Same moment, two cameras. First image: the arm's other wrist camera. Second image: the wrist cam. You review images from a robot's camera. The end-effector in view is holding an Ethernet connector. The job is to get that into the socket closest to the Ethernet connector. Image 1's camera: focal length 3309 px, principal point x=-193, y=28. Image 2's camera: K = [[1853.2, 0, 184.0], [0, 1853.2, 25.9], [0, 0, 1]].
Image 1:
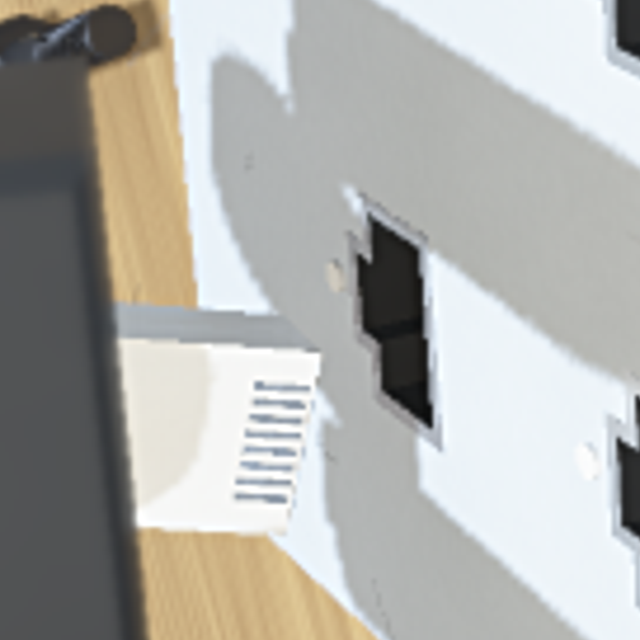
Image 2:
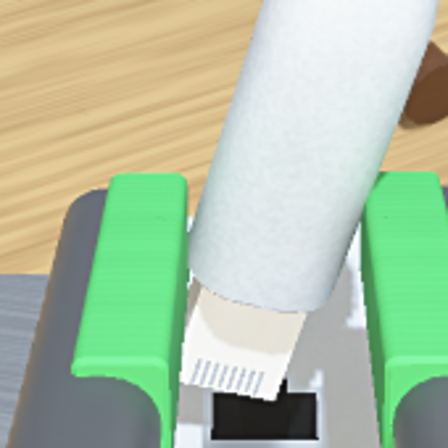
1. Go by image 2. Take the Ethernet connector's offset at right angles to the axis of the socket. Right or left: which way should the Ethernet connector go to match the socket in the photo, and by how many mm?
Right, 5 mm
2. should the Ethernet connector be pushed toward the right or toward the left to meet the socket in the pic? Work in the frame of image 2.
toward the right
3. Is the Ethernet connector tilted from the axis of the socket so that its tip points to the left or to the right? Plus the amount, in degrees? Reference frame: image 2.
Left, 16 deg
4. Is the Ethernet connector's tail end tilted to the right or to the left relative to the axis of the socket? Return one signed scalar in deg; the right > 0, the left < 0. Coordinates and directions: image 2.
16
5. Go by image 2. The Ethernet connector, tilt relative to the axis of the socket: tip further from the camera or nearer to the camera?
Nearer
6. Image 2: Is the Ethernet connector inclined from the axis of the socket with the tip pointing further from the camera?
No
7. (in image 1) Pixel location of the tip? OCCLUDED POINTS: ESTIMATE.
x=288, y=424
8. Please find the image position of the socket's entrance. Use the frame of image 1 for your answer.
x=401, y=321
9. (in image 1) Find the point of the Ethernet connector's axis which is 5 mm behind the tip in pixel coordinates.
x=209, y=419
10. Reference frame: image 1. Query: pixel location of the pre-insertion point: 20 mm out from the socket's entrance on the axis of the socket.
x=94, y=397
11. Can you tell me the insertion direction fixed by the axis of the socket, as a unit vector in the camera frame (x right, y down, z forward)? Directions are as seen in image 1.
[0.95, -0.20, 0.25]
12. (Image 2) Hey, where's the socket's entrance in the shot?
x=264, y=416
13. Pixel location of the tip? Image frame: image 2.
x=222, y=371
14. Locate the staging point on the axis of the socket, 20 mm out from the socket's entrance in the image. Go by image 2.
x=262, y=291
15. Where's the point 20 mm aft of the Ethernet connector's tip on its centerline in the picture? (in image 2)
x=270, y=232
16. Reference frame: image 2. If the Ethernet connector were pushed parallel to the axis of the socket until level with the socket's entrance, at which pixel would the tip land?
x=224, y=420
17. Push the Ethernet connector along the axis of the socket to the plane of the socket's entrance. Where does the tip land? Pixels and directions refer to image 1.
x=410, y=393
